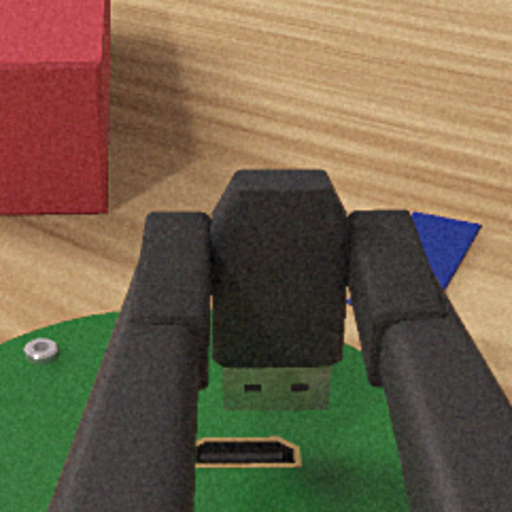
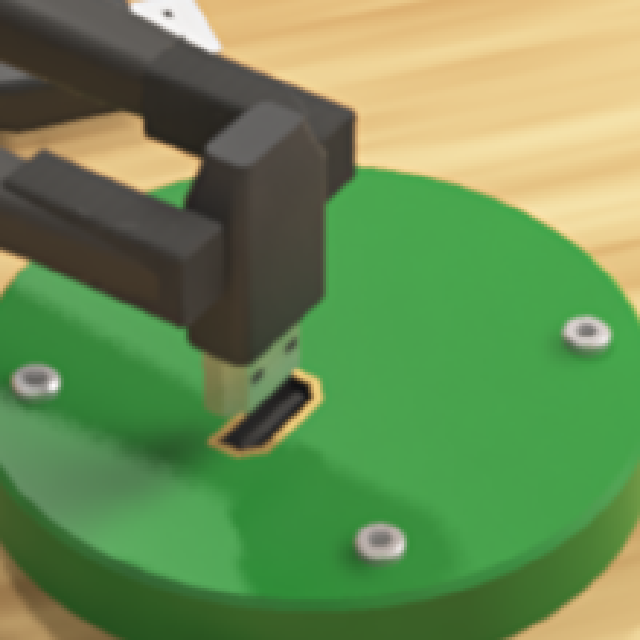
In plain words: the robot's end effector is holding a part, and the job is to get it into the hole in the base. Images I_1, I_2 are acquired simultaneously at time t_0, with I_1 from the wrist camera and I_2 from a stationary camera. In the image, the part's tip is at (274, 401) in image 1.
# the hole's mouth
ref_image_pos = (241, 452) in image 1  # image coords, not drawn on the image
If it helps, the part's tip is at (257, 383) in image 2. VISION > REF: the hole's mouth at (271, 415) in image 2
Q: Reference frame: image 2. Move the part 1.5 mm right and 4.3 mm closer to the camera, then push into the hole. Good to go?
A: Not yet. That move goes the wrong way. Move the part 1.5 mm right and 4.3 mm farther from the camera. Then push it straight in.
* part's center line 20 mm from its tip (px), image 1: (278, 279)
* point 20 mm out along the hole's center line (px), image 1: (243, 339)
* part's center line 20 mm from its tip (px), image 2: (255, 240)
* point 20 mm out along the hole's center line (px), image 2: (270, 275)
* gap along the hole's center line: 8.3 mm
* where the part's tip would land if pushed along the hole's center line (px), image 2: (258, 440)
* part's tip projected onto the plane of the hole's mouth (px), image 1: (273, 446)
